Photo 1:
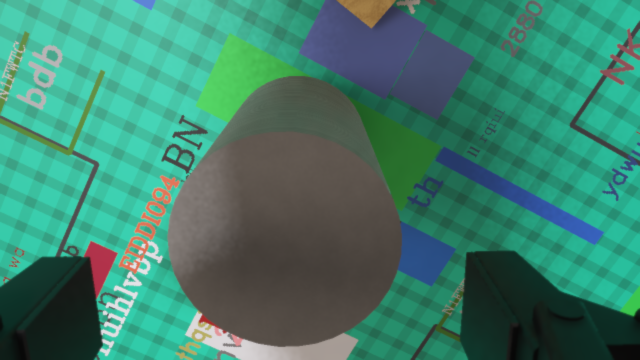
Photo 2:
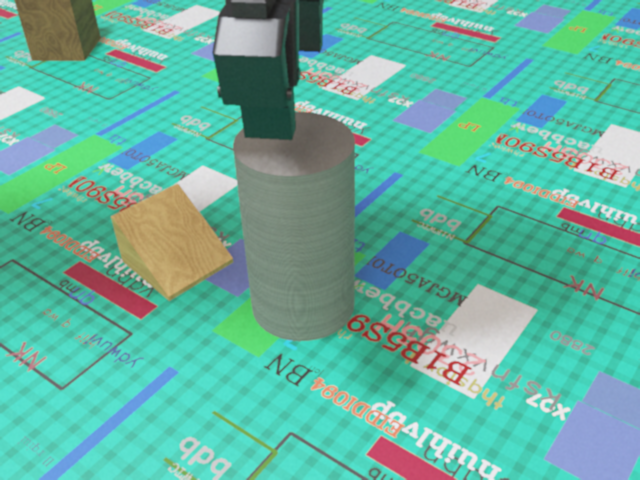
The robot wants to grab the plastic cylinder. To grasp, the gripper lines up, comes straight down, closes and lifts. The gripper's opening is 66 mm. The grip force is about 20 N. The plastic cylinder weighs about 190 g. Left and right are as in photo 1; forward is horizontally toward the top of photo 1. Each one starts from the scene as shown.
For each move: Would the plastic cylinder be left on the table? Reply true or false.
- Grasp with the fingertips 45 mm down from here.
false
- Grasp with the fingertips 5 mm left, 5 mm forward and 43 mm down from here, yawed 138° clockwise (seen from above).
false
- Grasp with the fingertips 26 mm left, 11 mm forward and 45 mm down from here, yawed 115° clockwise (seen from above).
true
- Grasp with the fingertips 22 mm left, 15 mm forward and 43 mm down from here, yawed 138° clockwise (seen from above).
true
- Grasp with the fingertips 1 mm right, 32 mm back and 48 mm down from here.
true
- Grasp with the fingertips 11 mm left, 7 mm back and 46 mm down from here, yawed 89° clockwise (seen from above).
false
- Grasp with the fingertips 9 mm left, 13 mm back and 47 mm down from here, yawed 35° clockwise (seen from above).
false
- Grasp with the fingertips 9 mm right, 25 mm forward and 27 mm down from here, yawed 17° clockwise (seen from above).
true
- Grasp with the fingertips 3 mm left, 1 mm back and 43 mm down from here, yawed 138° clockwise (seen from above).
false
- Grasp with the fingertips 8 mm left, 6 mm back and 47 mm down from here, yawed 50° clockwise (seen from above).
false
